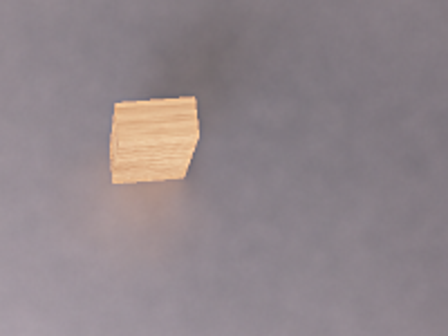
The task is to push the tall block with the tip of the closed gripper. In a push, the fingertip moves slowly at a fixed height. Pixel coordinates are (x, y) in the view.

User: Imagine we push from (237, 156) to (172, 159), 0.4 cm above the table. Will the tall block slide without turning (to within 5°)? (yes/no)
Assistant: yes
